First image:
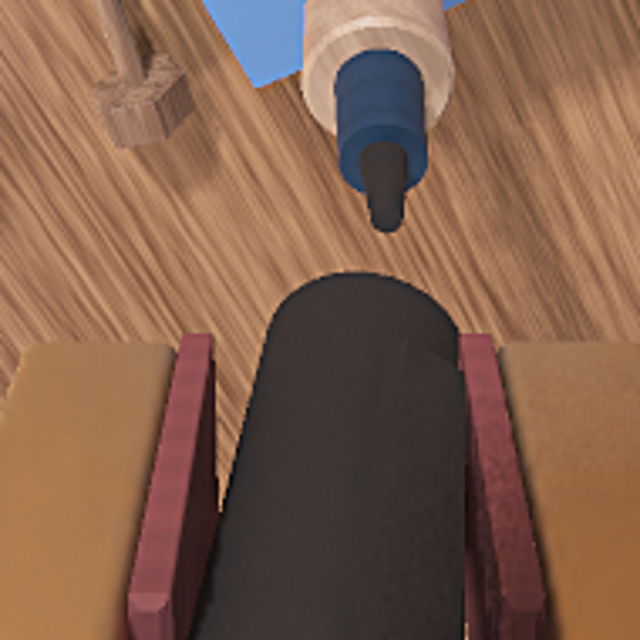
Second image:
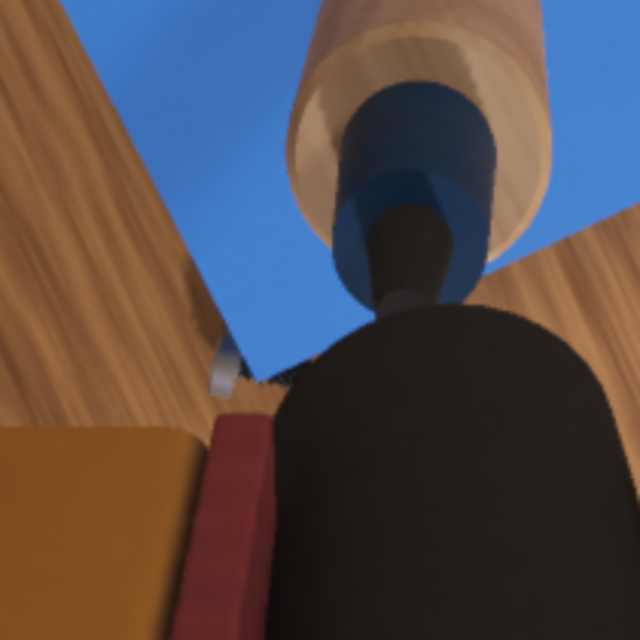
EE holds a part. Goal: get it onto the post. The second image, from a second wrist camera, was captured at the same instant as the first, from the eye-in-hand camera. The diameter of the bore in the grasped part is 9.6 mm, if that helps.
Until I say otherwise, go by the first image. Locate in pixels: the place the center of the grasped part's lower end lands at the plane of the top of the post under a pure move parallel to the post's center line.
[361, 224]
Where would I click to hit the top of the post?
[387, 220]
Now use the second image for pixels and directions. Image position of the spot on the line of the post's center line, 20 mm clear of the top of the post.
[375, 610]
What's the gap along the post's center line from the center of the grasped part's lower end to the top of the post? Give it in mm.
12 mm
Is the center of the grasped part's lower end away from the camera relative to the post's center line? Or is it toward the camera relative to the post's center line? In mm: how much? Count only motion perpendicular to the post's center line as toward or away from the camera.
toward, 1 mm
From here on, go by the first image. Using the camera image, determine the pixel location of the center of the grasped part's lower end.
[365, 354]
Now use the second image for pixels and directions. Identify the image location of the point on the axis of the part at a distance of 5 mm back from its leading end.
[454, 557]
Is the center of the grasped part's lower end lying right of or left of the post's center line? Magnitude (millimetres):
right, 2 mm
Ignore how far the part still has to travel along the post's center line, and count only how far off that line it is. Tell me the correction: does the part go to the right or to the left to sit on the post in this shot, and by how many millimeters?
To the left, 2 millimeters
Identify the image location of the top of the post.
[403, 317]
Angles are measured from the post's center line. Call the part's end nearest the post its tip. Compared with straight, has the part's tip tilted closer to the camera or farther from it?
Closer to the camera.
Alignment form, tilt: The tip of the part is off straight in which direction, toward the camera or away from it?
The tip is off straight by 4.8° toward the camera.
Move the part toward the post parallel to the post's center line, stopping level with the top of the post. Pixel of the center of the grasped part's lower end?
[447, 308]
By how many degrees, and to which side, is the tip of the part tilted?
7.5° to the left
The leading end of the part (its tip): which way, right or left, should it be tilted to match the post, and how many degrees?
Right, 7.5°
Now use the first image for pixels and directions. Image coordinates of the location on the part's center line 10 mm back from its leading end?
[348, 483]
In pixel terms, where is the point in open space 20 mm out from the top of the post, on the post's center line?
[401, 458]
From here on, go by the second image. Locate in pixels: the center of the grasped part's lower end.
[440, 464]
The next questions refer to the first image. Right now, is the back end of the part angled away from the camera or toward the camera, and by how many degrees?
Toward the camera, 5.7 degrees
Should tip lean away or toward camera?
toward
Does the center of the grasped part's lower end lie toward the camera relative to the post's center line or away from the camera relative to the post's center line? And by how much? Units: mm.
0 mm
